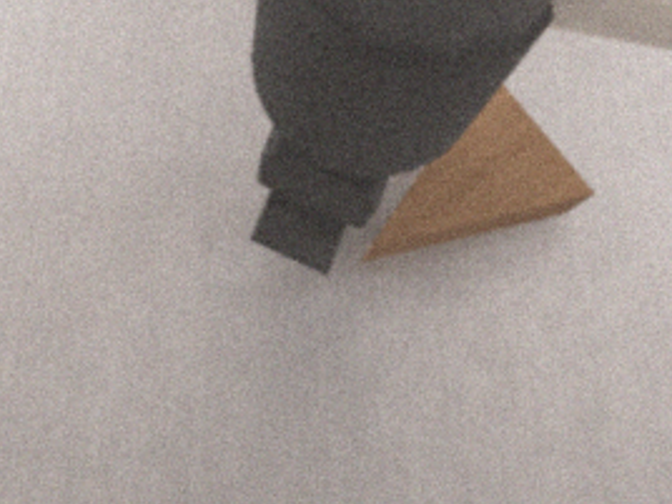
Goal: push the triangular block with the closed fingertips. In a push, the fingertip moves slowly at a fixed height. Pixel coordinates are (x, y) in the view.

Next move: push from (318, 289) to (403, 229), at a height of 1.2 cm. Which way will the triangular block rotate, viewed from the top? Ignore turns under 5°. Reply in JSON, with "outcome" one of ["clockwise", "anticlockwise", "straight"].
{"outcome": "straight"}
